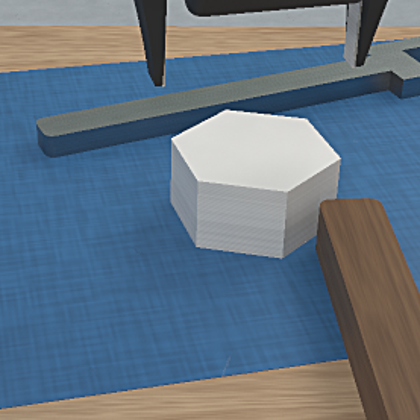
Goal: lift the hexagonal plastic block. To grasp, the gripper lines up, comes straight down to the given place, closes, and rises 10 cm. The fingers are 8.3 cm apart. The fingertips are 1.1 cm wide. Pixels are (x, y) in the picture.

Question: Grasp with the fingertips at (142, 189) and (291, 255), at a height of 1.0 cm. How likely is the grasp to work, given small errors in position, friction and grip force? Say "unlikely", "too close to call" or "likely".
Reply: too close to call
